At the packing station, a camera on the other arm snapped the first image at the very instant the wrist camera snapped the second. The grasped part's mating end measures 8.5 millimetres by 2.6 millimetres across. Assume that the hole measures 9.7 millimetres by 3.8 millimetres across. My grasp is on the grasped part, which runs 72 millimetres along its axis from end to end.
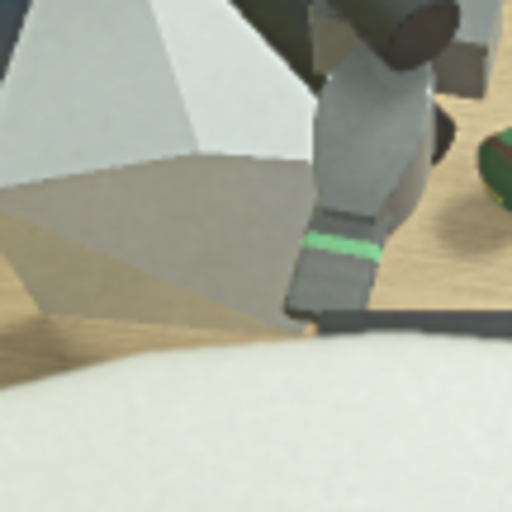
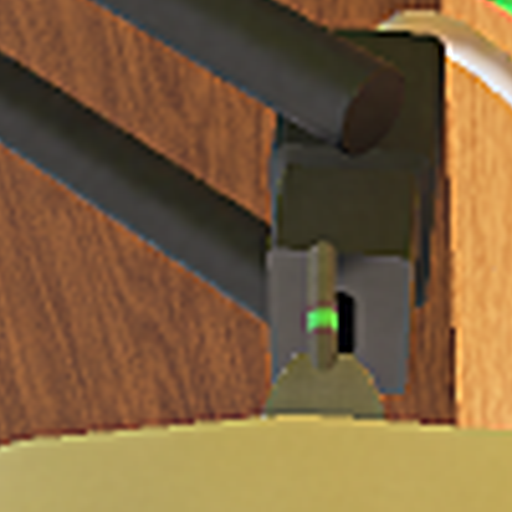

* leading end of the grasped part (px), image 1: (321, 319)
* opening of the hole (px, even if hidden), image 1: (419, 341)
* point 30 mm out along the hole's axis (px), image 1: (420, 98)
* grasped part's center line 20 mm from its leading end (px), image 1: (366, 167)
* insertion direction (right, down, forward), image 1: [0.00, 0.89, -0.46]
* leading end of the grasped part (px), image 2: (323, 266)
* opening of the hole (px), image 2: (338, 324)
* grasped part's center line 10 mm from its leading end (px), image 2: (323, 352)
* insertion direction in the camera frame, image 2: [0.10, -0.74, 0.66]
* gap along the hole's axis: 2 mm
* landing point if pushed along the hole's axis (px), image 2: (325, 253)
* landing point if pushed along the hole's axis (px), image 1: (320, 335)

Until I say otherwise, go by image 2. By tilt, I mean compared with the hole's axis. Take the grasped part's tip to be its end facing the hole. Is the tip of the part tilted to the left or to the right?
The tip is tilted to the left.

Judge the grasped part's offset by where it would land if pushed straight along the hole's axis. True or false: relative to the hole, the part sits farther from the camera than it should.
False

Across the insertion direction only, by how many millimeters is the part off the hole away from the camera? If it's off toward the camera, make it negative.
-10 mm

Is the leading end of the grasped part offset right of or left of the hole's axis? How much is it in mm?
left, 2 mm

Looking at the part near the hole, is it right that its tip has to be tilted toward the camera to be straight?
No

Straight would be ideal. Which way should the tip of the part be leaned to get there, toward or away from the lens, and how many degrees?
Away from the lens, 12°
